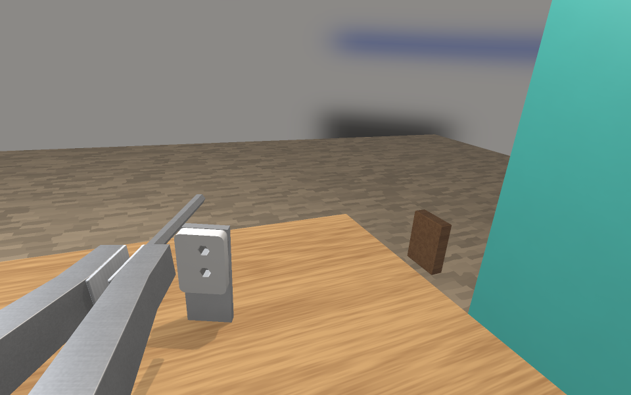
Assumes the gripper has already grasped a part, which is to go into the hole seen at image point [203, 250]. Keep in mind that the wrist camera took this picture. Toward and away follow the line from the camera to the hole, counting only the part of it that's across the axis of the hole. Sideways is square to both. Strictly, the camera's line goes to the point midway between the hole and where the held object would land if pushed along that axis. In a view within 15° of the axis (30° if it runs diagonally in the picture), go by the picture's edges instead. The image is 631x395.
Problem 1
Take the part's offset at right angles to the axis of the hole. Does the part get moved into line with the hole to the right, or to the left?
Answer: right
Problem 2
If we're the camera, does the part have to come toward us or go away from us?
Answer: away from us
